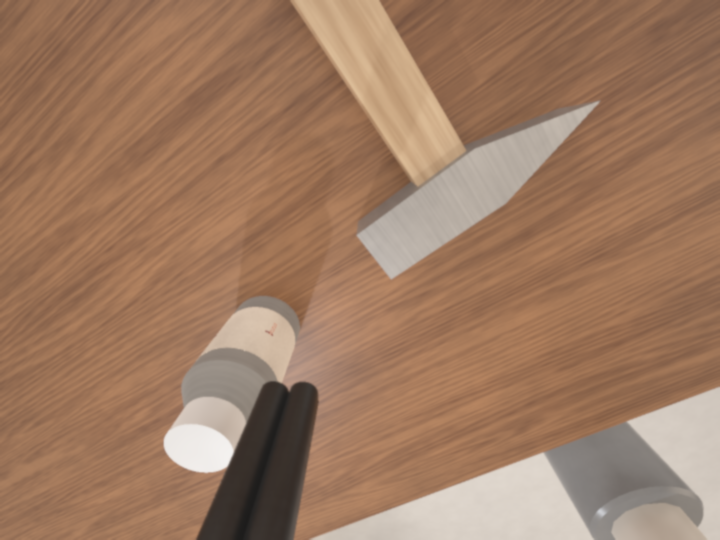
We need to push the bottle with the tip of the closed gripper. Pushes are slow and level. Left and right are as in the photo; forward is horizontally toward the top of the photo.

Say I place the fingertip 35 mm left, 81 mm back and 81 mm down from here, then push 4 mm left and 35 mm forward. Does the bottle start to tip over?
No.
